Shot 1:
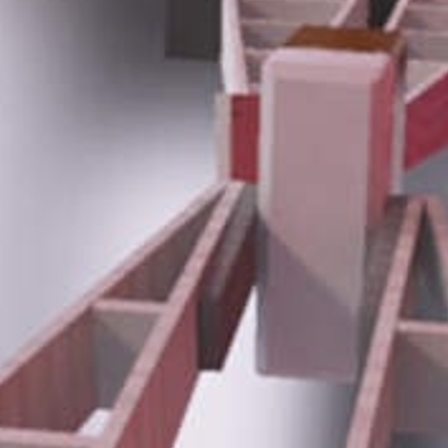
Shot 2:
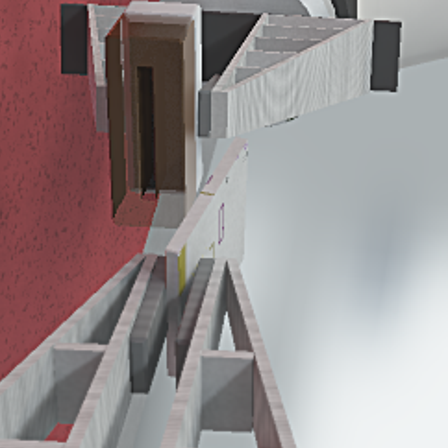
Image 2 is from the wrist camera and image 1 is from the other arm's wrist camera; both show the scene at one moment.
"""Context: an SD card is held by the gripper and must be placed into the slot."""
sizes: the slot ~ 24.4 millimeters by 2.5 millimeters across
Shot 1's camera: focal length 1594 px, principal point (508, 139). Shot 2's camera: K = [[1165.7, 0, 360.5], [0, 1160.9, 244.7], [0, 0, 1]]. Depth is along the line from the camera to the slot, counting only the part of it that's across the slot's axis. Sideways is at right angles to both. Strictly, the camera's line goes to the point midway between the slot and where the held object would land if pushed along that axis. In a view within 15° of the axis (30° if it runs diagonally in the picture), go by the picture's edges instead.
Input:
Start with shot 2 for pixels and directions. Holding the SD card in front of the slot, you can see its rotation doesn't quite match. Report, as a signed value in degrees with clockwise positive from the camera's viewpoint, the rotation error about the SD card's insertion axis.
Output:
+3 degrees
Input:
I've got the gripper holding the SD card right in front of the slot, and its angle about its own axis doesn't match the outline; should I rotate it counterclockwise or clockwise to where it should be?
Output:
Rotate it 3° counterclockwise.
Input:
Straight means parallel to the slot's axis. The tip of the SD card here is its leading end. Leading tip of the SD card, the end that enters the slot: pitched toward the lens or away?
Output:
Toward the lens
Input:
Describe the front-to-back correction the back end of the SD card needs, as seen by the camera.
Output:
Leaning toward the camera
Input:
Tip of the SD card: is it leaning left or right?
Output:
Right.
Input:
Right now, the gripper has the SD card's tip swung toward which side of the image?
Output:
Right
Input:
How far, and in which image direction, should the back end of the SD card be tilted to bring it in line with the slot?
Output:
8° to the right
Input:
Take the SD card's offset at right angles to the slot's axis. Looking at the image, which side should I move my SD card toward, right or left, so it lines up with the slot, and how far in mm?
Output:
Left, 18.2 mm
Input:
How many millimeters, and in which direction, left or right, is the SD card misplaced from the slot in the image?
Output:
18.2 mm, right
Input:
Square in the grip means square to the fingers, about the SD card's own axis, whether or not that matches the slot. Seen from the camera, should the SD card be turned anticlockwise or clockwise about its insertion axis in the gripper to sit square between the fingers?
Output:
Anticlockwise
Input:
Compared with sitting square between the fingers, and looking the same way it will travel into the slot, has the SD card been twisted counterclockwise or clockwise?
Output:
clockwise
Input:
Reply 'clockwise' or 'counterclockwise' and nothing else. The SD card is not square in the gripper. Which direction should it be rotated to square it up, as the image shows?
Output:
counterclockwise
